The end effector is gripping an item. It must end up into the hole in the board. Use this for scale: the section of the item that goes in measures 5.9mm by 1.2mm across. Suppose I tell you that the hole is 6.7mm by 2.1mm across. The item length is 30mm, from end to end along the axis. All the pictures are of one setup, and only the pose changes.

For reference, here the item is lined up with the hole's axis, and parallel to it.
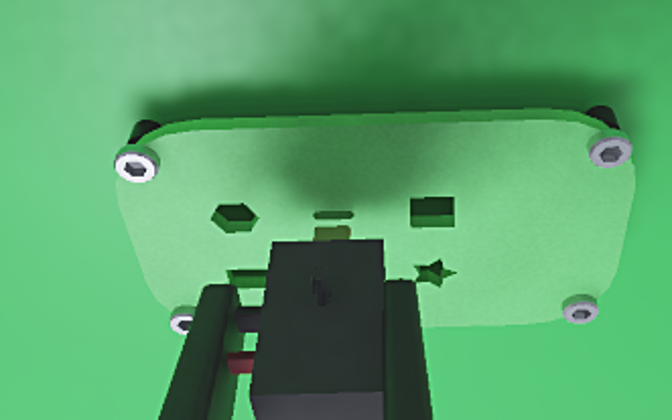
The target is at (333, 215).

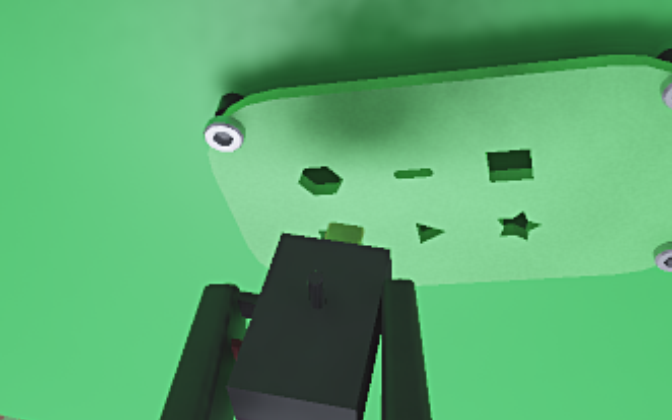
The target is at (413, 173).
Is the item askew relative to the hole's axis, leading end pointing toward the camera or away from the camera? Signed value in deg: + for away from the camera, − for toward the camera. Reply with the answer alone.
-1
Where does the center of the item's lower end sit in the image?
(346, 226)
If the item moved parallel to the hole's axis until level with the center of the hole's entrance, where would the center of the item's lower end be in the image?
(353, 177)
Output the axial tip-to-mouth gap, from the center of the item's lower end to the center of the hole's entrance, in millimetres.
10 mm

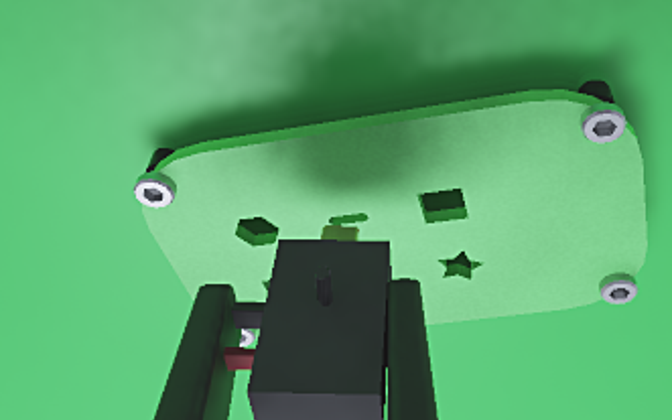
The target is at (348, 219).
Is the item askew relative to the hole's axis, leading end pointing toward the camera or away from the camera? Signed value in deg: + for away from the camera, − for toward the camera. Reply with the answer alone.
0
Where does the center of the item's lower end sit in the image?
(340, 228)
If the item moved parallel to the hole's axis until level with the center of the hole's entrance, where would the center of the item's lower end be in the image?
(343, 205)
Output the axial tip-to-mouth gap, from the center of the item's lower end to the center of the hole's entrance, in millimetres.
5 mm

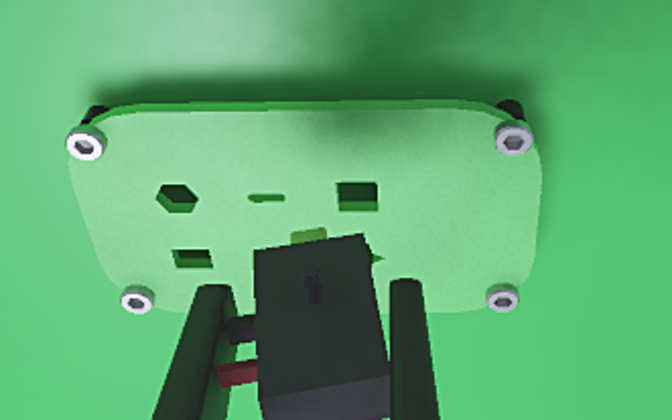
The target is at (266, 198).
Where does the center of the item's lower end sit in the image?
(308, 231)
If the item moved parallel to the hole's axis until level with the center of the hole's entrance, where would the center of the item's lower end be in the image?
(316, 178)
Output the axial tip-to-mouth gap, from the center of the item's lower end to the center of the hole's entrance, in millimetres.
12 mm

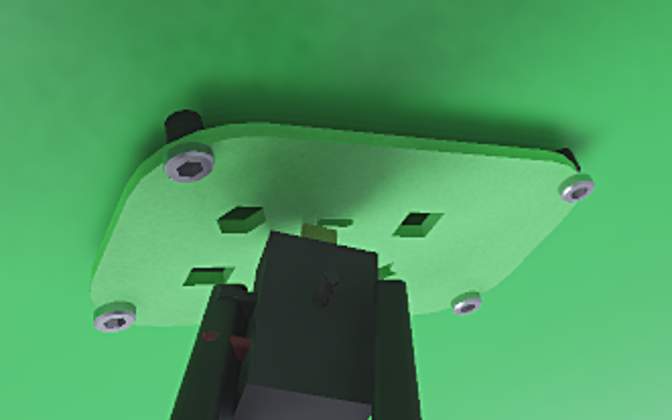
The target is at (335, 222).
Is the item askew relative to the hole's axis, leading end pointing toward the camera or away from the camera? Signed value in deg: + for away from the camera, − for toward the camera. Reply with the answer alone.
+12
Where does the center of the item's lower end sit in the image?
(319, 228)
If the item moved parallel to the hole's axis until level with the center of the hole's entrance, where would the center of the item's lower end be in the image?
(318, 222)
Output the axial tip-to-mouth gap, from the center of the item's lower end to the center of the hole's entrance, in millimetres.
1 mm

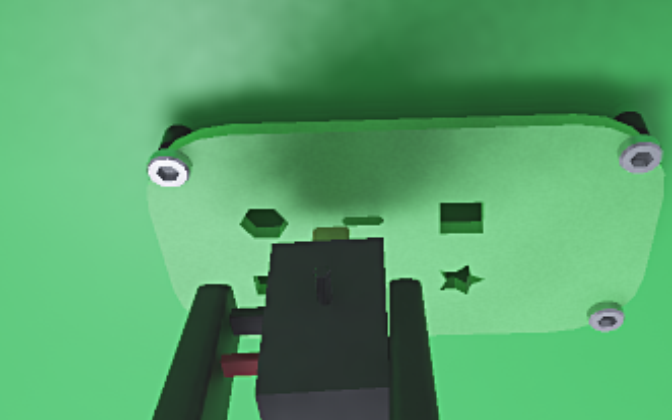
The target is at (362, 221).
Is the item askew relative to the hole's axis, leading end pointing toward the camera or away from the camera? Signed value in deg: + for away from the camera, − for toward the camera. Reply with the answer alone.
0
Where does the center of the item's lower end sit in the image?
(331, 229)
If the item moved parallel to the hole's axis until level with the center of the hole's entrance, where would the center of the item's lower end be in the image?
(332, 218)
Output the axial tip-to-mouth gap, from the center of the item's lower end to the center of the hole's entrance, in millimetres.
2 mm

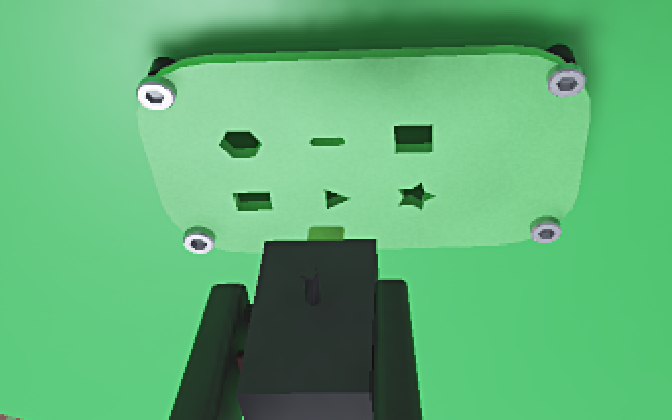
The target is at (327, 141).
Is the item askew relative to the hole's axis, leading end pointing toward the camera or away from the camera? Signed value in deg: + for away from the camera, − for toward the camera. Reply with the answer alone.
+1
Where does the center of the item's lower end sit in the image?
(326, 229)
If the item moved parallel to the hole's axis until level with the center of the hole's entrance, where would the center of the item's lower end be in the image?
(334, 130)
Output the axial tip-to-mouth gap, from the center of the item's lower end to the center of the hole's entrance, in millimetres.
23 mm

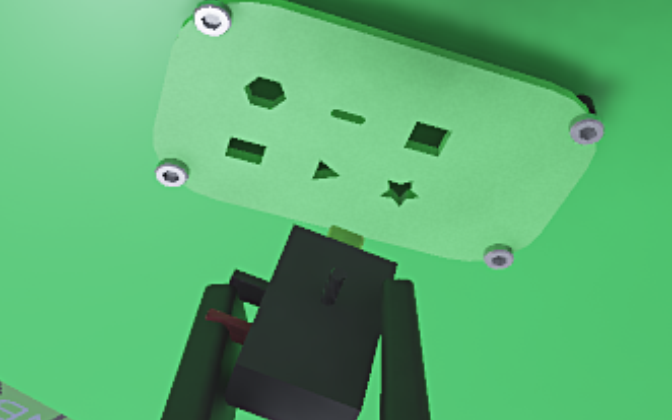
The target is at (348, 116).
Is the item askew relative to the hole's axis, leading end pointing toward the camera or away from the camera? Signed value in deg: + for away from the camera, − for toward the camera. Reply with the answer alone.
+3
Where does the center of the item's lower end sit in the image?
(347, 232)
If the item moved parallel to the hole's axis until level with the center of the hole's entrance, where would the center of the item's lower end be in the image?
(358, 119)
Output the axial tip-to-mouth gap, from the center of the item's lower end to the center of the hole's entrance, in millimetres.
27 mm
